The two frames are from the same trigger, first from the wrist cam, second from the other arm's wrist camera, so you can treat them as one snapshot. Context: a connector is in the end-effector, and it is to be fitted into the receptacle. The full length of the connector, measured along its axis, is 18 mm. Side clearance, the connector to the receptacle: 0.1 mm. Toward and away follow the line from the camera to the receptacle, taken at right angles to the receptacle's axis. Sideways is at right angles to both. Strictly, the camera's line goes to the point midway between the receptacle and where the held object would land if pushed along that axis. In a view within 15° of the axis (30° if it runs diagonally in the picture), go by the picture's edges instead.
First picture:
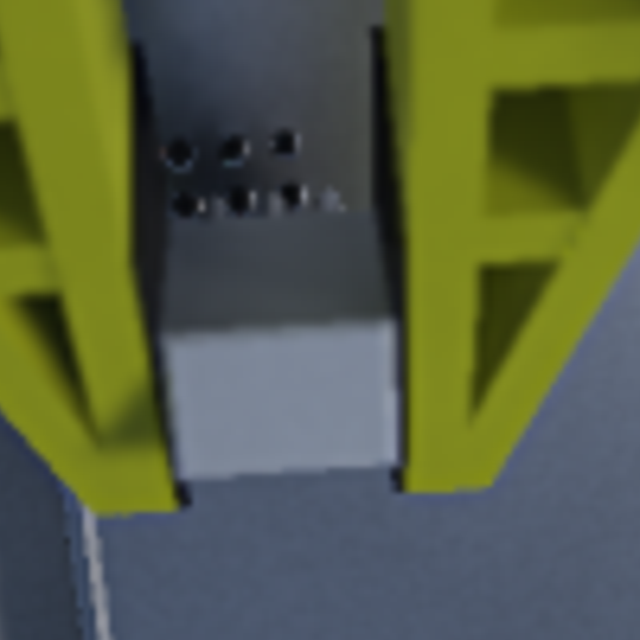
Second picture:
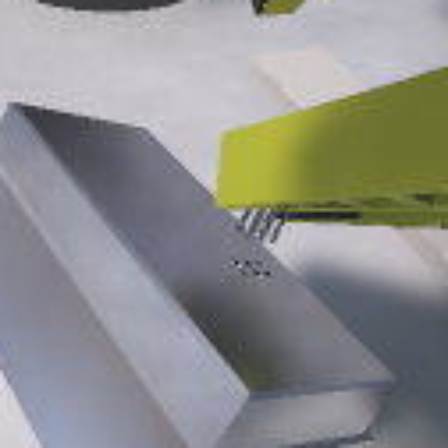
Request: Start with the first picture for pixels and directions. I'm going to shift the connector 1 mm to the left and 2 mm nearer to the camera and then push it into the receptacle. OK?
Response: No. Tilt the connector's tail end 4 deg to the right and 5 deg nearer to the camera, pivoting on its tip. Then make that move, and guide it straight in.
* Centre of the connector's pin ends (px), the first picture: (275, 229)
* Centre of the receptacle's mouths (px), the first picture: (235, 175)
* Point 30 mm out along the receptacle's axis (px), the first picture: (282, 402)
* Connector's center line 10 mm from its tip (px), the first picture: (278, 319)
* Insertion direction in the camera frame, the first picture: [-0.12, -0.42, 0.90]
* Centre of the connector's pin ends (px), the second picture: (255, 236)
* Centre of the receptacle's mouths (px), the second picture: (252, 268)
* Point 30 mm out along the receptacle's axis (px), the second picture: (347, 92)
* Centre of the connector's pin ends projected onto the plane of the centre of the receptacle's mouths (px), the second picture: (240, 262)
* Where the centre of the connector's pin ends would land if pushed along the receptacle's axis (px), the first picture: (268, 201)
